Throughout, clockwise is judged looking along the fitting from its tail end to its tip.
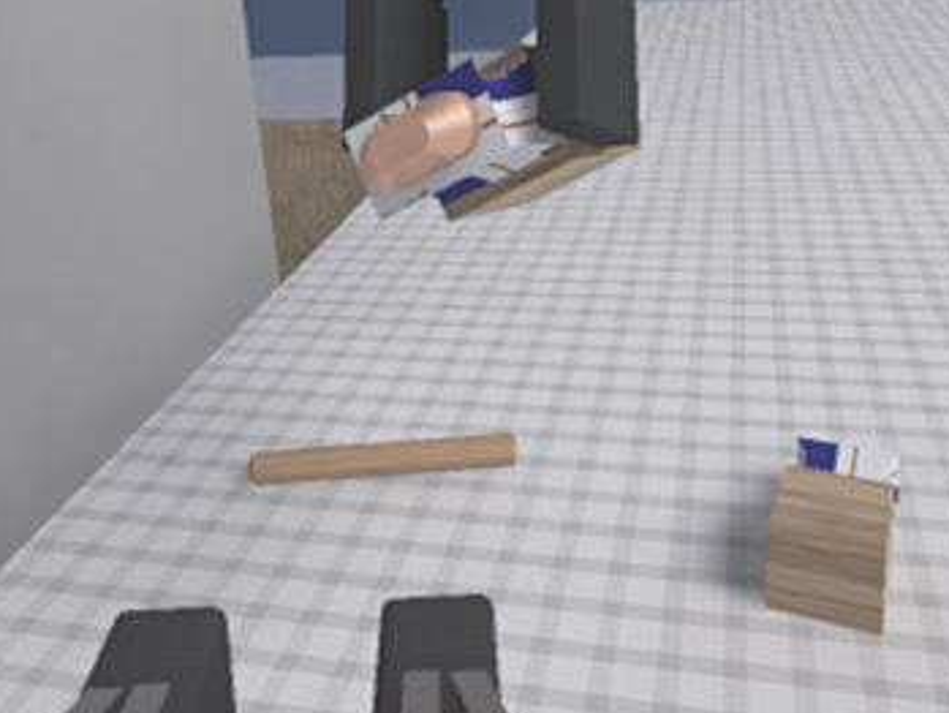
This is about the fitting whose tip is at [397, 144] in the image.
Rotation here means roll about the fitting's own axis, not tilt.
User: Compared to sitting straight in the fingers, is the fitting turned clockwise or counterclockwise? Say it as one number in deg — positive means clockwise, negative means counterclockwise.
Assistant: 19
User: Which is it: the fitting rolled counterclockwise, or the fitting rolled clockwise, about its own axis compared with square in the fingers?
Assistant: clockwise
